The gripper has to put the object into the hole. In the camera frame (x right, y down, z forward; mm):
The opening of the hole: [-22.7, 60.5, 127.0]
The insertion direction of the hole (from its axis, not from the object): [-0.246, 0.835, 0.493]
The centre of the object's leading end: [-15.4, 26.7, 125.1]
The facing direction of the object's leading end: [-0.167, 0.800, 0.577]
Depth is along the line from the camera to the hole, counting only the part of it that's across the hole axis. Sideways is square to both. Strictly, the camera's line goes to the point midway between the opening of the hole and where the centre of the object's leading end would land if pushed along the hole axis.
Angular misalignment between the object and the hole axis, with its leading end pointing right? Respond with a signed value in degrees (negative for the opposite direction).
4
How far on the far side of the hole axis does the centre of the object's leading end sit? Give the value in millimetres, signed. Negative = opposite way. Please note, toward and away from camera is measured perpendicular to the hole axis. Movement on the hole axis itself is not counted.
15.5
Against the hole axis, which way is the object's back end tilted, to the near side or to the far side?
near side
